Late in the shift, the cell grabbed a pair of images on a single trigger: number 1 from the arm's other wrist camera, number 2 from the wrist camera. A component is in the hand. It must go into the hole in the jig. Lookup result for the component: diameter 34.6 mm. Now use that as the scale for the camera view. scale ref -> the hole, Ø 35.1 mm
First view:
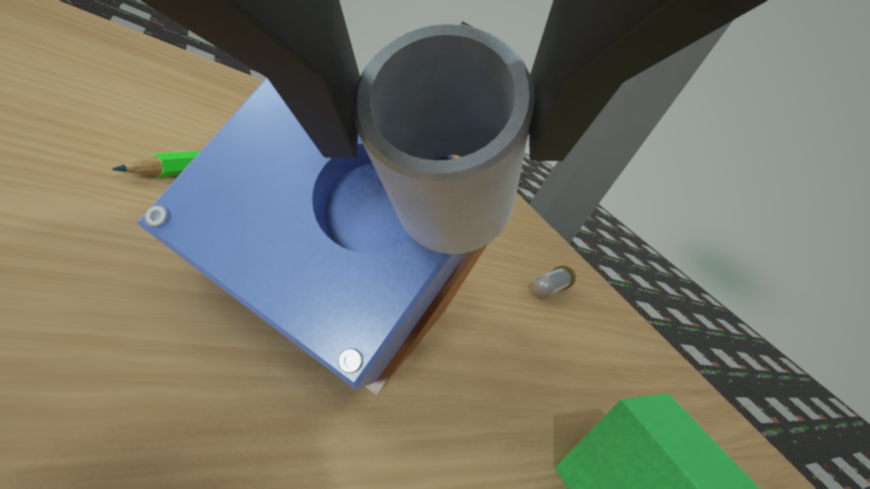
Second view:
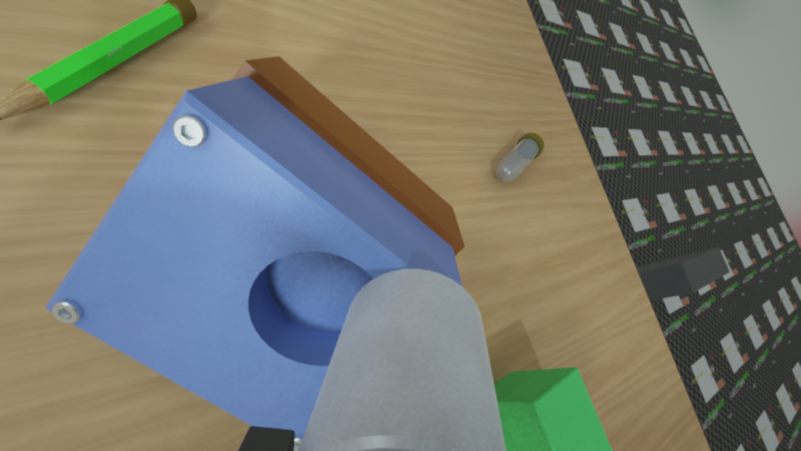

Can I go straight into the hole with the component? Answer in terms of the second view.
No. Tilt the component's tail end 5 degrees right and 3 degrees away from the camera, pivoting on its leading end. Shift the component 24.8 mm left and 0.6 mm towards the camera. Then push it straight in.
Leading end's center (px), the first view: [454, 197]
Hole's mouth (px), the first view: [370, 195]
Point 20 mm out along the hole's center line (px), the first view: [359, 168]
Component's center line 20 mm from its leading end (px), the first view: [450, 165]
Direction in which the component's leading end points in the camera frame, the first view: [0.09, 0.29, 0.95]
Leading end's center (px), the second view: [413, 329]
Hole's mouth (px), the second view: [317, 312]
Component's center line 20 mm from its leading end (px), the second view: [409, 386]
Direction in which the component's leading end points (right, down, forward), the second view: [0.08, -0.35, 0.93]
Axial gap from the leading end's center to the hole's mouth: 1.8 mm
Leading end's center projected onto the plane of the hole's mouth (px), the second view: [413, 325]
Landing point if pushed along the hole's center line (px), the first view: [454, 199]

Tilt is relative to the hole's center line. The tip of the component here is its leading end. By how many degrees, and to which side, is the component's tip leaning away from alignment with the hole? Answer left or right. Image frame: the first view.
4 degrees, right

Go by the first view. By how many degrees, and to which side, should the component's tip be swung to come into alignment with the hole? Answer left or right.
4 degrees, left
